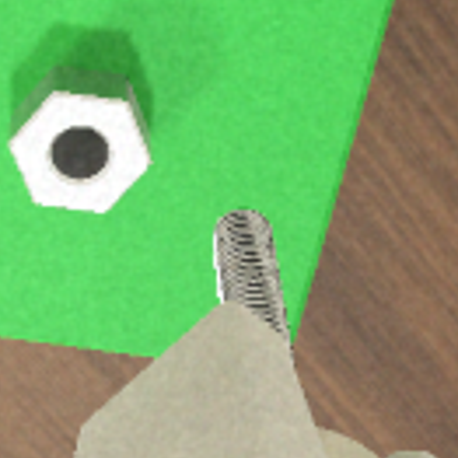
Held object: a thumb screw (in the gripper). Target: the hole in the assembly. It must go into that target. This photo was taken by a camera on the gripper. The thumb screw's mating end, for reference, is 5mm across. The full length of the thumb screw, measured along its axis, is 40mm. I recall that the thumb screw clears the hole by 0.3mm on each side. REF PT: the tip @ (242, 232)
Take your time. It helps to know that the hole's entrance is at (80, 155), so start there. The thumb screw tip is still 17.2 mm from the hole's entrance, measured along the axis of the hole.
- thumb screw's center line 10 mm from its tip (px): (250, 294)
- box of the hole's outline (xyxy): [50, 129, 109, 181]
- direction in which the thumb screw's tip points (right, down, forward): [0.09, -0.57, 0.82]
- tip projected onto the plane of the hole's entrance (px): (227, 140)
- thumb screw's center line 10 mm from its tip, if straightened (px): (251, 295)
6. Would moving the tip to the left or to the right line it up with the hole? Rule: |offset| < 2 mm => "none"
left
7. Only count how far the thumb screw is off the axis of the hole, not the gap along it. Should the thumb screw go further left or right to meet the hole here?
left
